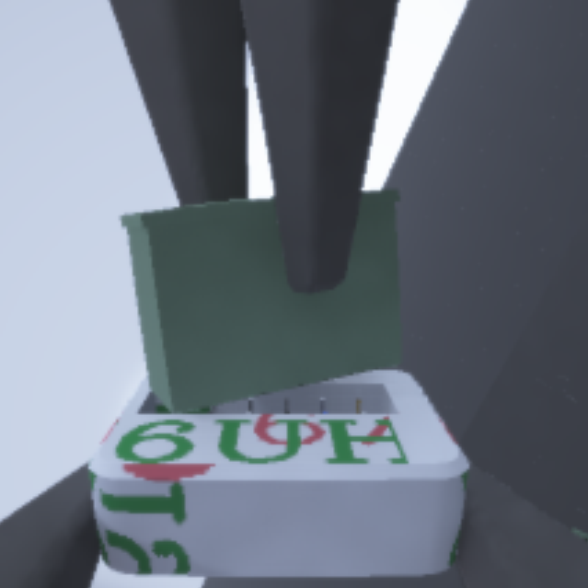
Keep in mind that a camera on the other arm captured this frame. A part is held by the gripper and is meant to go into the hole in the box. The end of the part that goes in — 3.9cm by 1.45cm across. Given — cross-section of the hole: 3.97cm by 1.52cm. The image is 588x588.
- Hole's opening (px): [268, 397]
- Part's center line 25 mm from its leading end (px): [262, 222]
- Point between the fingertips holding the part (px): [268, 284]
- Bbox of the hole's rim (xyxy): [136, 383, 399, 414]
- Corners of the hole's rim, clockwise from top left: [154, 383], [383, 383], [399, 414], [136, 414]
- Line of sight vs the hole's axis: 71°
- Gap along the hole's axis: 2.7 mm
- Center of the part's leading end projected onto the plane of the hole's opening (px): [277, 392]
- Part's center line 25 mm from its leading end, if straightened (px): [277, 221]

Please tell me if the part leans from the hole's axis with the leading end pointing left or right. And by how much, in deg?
Right, 5°

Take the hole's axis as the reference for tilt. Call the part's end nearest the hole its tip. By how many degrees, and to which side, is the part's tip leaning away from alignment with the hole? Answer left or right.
5 degrees, right

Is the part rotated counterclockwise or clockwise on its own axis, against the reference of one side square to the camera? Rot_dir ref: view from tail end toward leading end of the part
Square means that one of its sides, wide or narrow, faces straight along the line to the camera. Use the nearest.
Counterclockwise

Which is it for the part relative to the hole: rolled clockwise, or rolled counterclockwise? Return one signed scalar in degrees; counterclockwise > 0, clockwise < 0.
24

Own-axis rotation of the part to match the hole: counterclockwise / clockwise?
Clockwise

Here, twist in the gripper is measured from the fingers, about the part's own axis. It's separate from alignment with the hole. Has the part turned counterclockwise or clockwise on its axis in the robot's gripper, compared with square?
Clockwise
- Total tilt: 5°
